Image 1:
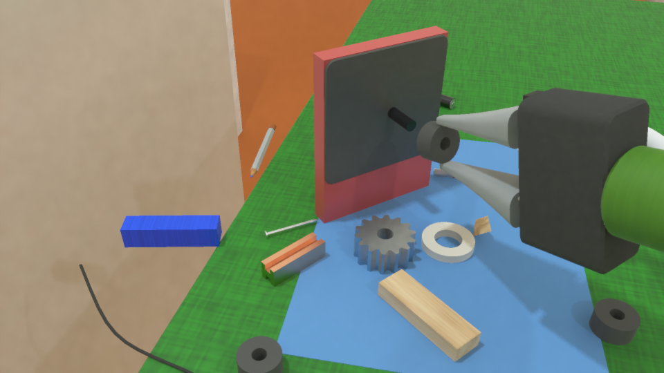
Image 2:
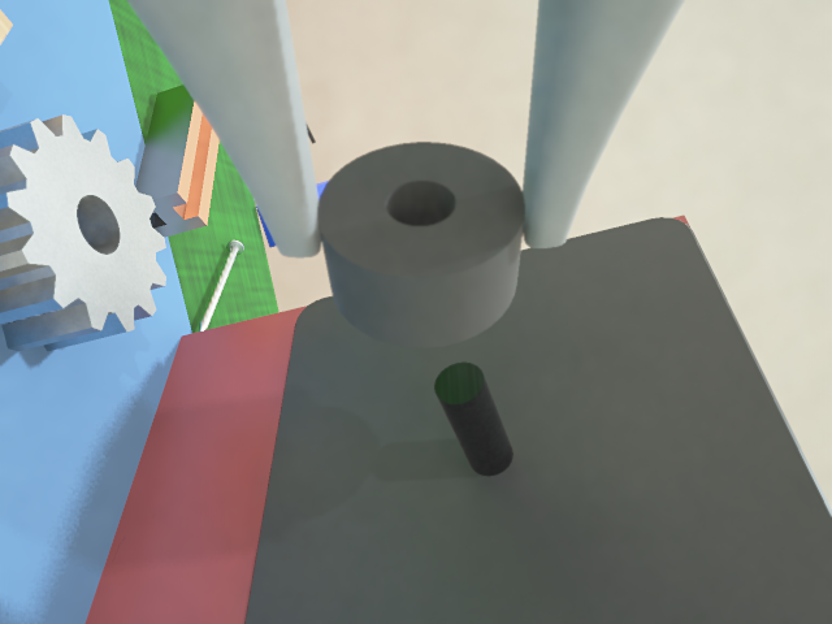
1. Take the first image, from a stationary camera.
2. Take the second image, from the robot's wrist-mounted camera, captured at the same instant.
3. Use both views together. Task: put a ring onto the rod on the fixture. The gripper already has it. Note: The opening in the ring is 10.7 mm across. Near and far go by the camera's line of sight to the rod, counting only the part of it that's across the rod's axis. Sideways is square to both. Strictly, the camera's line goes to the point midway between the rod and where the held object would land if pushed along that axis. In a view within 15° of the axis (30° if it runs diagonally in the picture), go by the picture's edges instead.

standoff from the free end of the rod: 28.0 mm
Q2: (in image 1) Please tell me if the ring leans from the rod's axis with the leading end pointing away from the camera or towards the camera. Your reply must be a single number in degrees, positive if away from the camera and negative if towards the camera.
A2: 7
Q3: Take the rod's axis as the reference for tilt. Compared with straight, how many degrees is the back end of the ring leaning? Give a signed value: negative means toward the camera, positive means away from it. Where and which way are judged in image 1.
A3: -7°
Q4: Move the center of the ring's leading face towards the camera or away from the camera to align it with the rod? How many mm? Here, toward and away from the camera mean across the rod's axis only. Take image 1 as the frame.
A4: away, 2.0 mm
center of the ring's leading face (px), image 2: (423, 275)
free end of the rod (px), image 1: (411, 126)
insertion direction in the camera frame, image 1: [-0.51, -0.50, 0.70]
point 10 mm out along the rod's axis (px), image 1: (418, 131)
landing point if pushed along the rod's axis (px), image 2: (465, 375)
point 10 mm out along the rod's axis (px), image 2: (445, 350)
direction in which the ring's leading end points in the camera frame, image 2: [0.03, 0.67, 0.74]
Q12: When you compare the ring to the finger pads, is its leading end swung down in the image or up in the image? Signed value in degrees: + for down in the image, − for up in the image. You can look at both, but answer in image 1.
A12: 0
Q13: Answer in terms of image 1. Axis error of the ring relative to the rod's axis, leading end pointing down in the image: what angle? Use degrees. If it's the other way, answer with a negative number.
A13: 14
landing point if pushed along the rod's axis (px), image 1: (410, 125)
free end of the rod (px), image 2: (459, 382)
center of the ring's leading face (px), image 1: (431, 140)
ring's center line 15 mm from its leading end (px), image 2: (420, 207)
